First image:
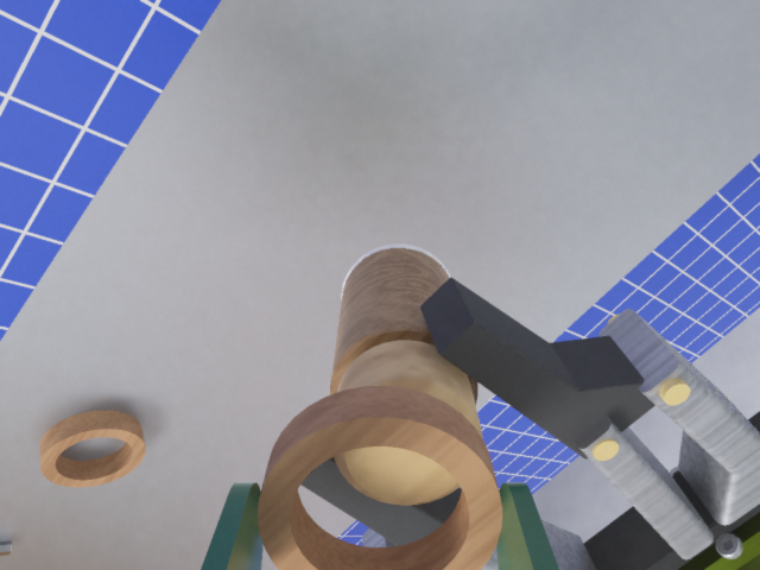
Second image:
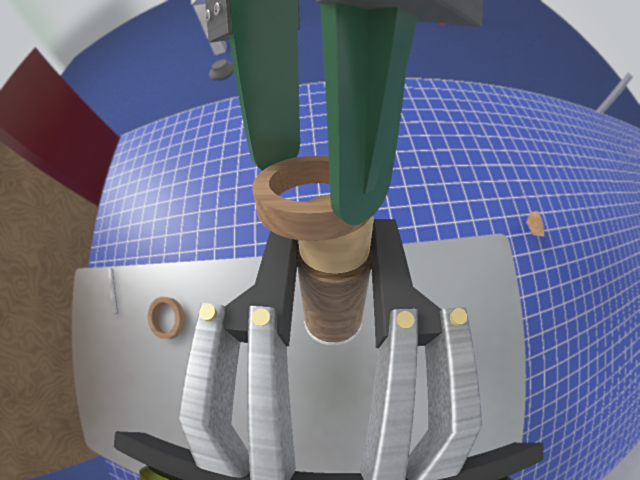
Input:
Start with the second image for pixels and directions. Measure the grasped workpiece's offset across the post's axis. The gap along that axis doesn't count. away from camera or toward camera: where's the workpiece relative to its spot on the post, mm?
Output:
away from camera, 1 mm

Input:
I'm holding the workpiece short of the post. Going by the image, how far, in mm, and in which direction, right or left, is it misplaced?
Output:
6 mm, left

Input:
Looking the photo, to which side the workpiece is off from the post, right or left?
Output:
Left
